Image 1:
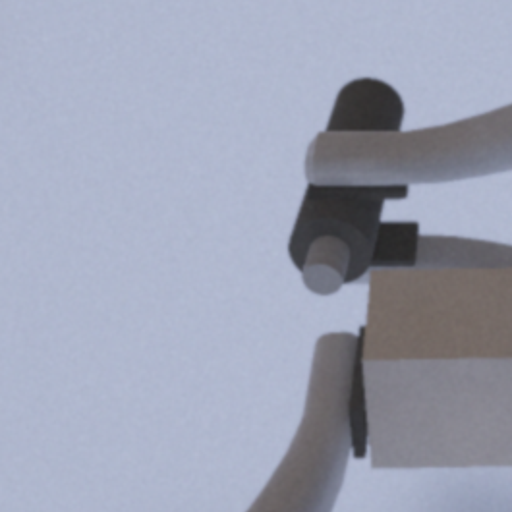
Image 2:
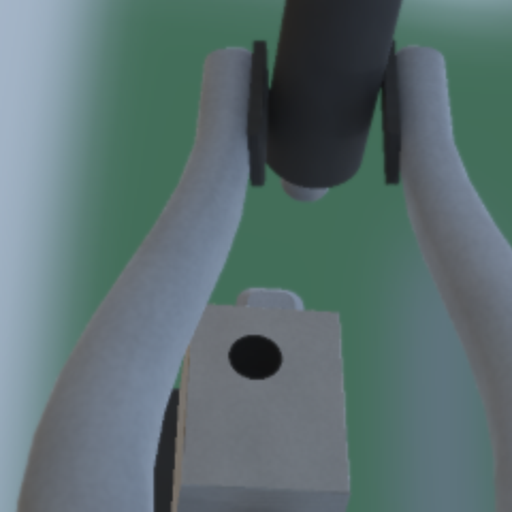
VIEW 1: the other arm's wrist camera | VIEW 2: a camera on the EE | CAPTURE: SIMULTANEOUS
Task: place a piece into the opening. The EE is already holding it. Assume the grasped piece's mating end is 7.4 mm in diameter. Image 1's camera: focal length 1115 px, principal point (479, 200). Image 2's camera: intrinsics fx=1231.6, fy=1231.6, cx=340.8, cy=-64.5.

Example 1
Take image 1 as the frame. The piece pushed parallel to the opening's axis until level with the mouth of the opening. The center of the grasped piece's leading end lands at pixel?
(313, 342)
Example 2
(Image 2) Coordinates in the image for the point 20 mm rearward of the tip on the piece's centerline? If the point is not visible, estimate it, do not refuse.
(323, 91)
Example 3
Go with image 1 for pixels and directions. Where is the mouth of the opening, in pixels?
(431, 315)
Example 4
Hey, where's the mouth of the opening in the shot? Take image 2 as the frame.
(255, 356)
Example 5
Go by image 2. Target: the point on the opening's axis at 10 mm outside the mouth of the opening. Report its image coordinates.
(264, 311)
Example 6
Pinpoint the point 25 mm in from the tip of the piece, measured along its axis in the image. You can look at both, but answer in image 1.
(344, 198)
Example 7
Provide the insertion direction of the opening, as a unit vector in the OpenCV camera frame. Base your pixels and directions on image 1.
[0.02, 0.57, -0.82]
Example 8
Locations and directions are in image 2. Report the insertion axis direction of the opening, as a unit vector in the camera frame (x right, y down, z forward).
[-0.16, 0.83, 0.54]
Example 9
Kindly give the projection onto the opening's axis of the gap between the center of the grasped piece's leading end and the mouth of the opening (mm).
16
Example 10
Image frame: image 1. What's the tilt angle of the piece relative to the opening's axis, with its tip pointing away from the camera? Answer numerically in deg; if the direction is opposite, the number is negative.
1
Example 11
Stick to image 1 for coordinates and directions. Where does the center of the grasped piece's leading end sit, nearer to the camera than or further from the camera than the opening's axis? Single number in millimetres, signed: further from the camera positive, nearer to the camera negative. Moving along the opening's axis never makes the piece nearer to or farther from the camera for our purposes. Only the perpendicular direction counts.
8
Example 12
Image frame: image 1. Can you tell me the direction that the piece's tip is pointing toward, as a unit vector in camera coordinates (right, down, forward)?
[-0.06, 0.58, -0.81]
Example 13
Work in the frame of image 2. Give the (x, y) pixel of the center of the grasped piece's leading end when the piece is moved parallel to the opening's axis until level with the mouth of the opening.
(290, 257)
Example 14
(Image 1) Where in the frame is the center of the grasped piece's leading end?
(322, 280)
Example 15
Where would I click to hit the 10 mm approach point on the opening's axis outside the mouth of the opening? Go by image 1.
(431, 276)
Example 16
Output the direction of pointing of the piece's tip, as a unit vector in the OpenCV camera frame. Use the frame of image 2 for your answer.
[-0.16, 0.78, 0.61]
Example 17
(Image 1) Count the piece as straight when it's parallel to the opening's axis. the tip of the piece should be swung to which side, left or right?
right
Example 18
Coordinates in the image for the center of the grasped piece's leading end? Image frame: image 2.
(304, 183)
